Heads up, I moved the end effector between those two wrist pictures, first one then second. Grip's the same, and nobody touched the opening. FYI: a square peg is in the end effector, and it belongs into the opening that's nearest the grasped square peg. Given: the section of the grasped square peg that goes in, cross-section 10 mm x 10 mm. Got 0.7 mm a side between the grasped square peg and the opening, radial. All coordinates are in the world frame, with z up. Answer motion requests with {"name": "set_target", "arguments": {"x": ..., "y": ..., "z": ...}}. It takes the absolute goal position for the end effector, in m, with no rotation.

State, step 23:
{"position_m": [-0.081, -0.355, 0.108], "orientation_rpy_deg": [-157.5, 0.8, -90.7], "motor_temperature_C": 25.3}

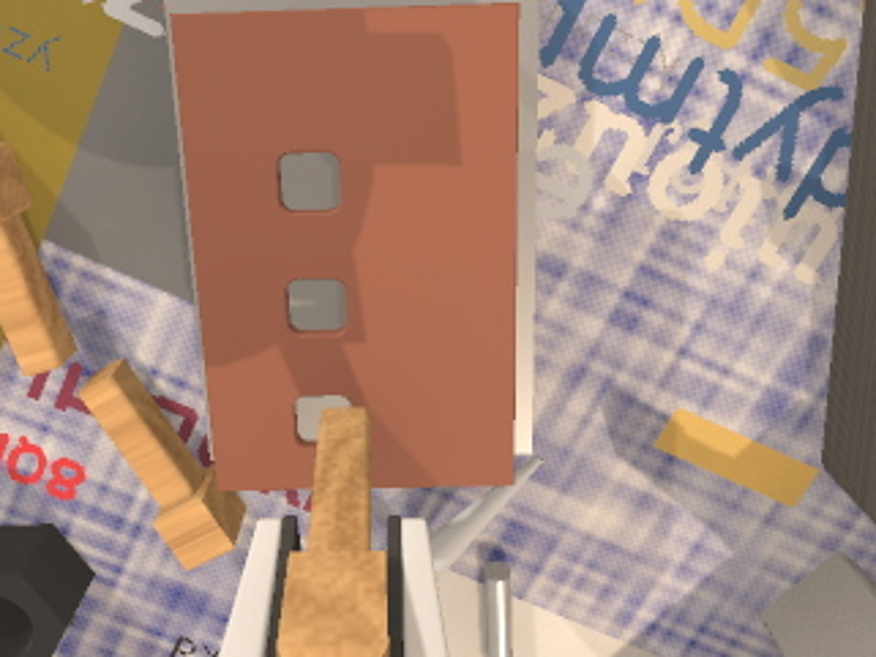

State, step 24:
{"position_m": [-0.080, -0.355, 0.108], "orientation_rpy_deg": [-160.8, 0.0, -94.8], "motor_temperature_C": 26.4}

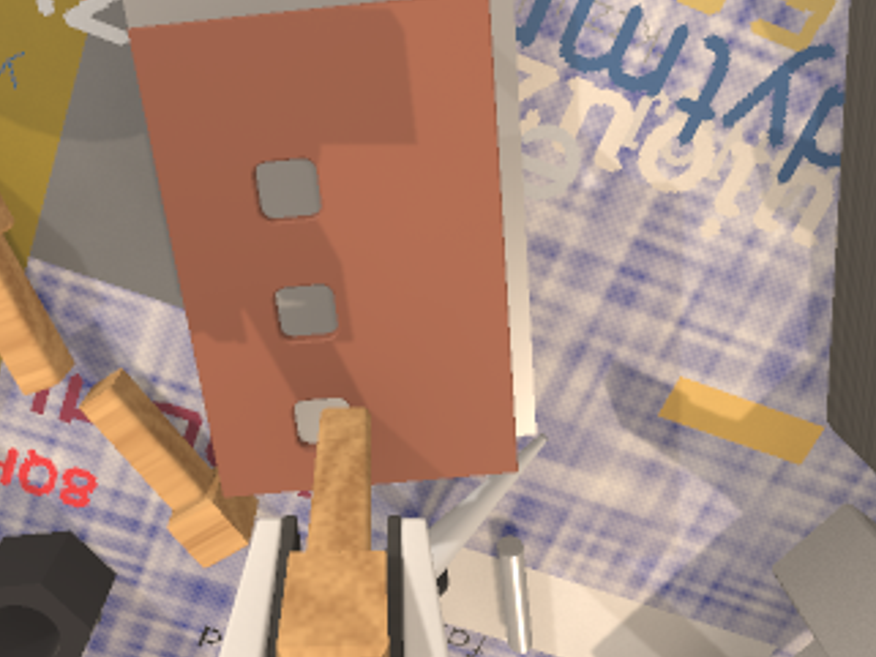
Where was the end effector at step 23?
[-0.081, -0.355, 0.108]

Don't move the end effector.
{"name": "set_target", "arguments": {"x": -0.080, "y": -0.355, "z": 0.108}}

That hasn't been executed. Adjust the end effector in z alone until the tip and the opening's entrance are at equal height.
{"name": "set_target", "arguments": {"x": -0.080, "y": -0.355, "z": 0.108}}

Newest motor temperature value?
26.4 C
